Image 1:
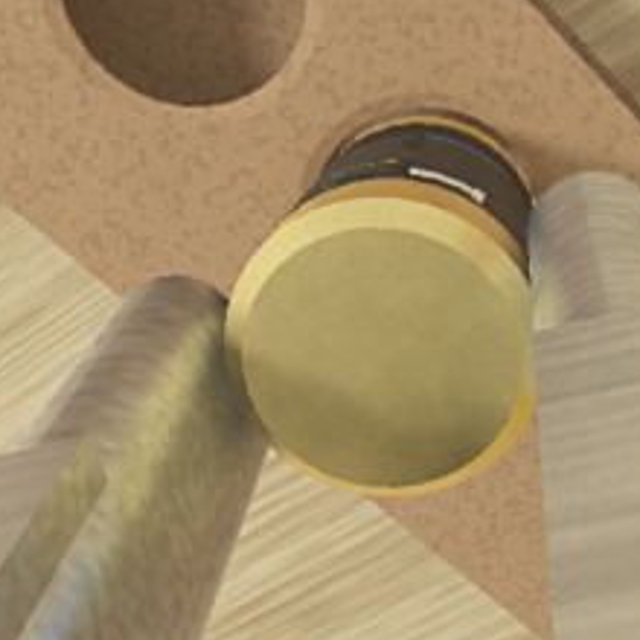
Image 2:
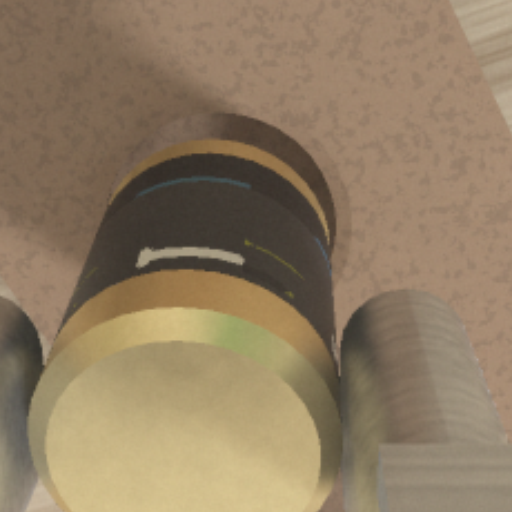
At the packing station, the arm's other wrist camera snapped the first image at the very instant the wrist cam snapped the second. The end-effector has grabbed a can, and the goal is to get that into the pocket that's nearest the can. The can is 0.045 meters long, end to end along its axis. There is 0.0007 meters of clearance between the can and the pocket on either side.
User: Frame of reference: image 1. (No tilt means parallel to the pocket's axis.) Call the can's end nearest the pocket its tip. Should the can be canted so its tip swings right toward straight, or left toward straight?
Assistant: Left
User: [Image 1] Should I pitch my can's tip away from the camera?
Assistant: No.
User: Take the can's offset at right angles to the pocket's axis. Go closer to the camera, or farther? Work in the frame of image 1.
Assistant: Farther.
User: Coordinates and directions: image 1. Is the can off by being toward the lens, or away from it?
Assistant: Toward the lens, 1 mm.
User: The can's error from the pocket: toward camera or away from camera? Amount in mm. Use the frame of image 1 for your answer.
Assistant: Toward camera, 1 mm.
